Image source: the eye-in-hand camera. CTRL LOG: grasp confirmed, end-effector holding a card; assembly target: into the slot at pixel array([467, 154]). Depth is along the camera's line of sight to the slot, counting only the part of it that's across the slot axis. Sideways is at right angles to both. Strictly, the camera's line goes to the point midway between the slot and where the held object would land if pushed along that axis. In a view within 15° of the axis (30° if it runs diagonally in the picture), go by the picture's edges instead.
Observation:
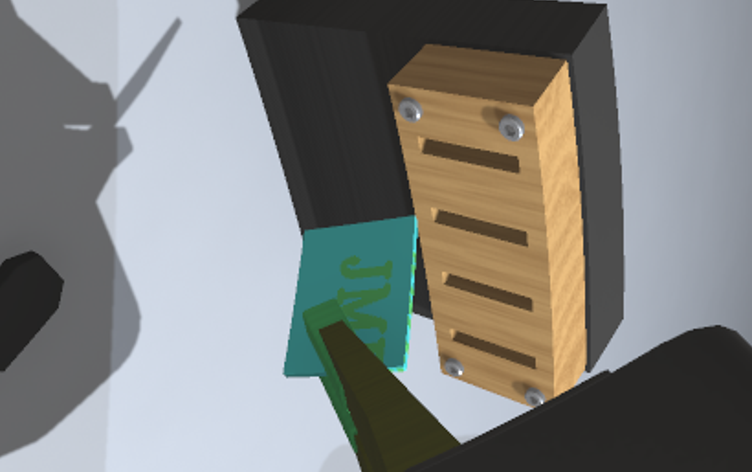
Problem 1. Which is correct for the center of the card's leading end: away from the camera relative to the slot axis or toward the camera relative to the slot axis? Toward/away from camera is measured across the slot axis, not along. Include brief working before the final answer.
Leading end at (360, 225), slot at (467, 154)
Gap along the axis ≈ 30.4 mm
Pushed straight in, it lands at (437, 140)
Its miss has a component of 9.8 px away from the camera
Scale that way ≈ 3.04 px/mm
Offset = 9.8 / 3.04 = 3.2 mm
Answer: Away
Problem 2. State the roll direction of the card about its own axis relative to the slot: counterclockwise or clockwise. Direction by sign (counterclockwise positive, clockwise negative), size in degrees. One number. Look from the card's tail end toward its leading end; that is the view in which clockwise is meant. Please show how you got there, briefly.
Across its leading end, its midline runs from (306, 232) to (416, 217)
Matched to the slot, that would run from (306, 232) to (416, 217)
So it's rolled about 0°
Answer: 0
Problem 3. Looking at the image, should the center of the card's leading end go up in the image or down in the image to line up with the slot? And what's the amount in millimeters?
Down, 7.2 mm
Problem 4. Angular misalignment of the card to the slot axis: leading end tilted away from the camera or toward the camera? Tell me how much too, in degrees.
Away, 2 degrees
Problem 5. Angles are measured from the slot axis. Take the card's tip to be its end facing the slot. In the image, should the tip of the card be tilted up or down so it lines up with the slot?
down
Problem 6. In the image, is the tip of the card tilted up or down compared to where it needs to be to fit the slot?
up
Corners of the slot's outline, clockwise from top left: (417, 136), (518, 156), (520, 174), (420, 153)
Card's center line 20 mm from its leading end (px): (350, 315)
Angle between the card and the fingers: 36 degrees
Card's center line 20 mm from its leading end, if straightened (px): (299, 287)
